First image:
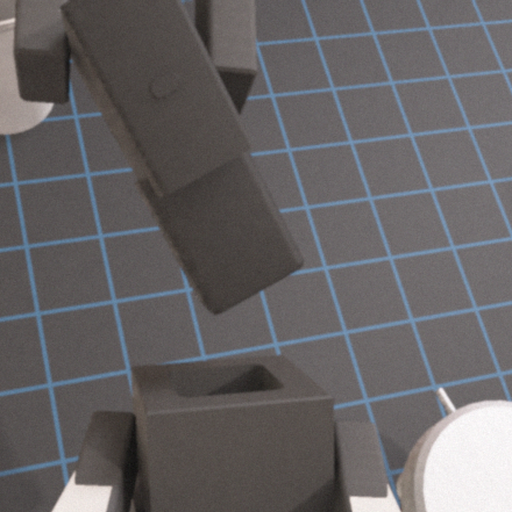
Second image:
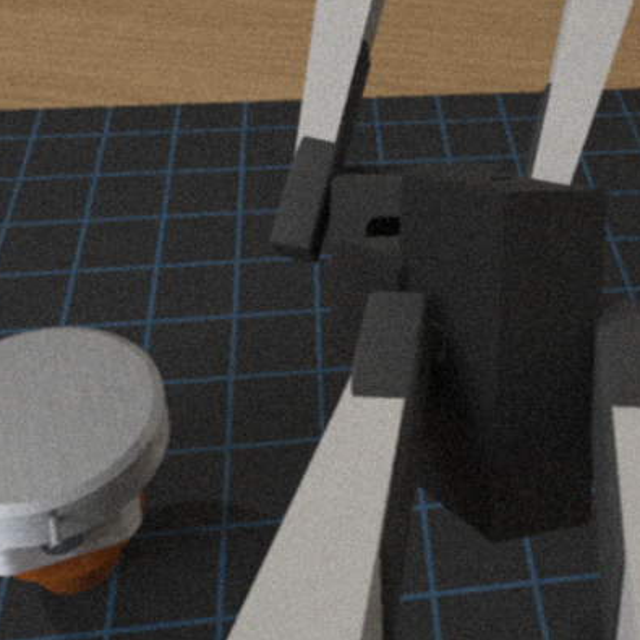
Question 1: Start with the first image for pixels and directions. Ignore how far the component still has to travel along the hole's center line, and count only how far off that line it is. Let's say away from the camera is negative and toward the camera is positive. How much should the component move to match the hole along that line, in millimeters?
+2.3 mm

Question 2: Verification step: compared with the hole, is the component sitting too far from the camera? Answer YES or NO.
YES

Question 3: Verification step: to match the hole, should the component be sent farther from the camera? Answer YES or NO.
NO

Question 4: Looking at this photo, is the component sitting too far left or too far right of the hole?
It's sitting too far right.

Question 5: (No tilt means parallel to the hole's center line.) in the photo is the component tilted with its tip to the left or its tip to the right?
right

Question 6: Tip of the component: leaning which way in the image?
Right

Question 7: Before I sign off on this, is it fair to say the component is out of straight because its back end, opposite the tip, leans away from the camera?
No
